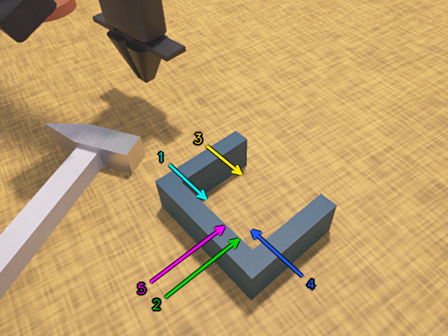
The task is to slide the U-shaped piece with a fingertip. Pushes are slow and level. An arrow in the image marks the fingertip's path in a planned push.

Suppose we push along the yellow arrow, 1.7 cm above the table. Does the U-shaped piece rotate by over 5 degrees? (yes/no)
yes
